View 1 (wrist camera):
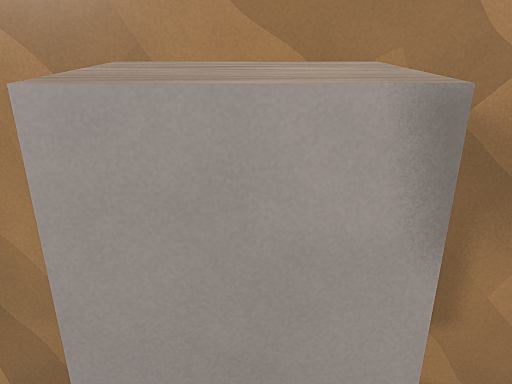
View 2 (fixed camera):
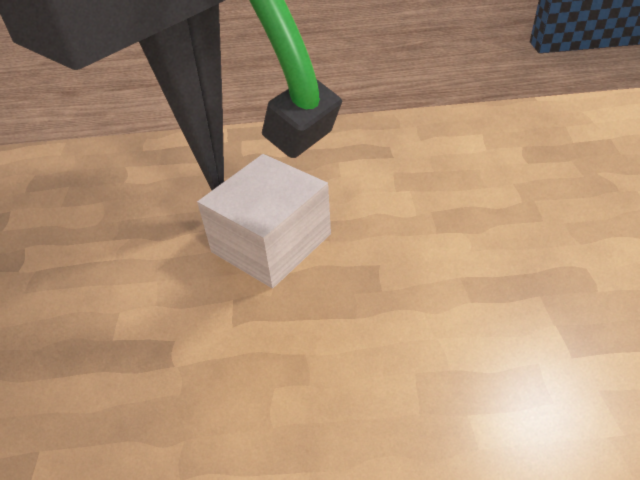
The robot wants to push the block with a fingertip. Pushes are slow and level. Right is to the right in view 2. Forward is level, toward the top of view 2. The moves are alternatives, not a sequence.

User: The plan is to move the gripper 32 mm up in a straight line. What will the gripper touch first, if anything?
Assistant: Nothing

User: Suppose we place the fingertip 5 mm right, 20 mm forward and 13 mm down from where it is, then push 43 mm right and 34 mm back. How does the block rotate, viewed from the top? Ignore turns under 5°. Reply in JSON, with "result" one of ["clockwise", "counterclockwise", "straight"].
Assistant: {"result": "clockwise"}

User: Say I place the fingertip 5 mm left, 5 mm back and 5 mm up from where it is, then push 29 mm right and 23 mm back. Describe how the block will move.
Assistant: It slides, and turns counterclockwise by about 5° (seen from above).

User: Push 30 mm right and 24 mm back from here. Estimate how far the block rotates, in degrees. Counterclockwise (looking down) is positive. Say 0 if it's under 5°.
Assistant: 0

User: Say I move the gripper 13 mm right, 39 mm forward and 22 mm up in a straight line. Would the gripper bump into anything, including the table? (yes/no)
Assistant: no

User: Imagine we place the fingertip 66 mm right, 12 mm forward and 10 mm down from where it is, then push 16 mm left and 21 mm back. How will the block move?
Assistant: It slides along with almost no turn.
